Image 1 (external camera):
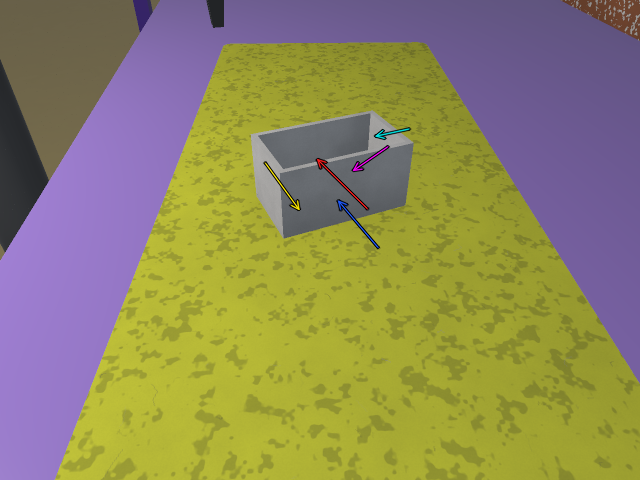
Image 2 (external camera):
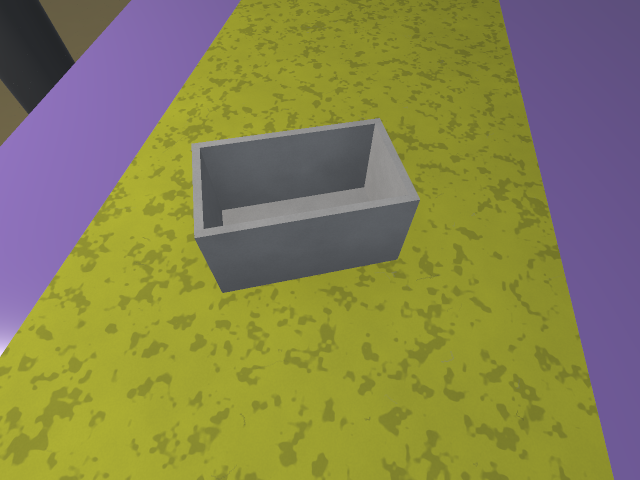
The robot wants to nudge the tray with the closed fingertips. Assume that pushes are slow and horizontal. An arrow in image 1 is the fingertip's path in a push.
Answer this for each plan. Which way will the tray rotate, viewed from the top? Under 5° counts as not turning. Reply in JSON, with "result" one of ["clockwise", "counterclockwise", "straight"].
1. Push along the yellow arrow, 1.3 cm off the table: {"result": "counterclockwise"}
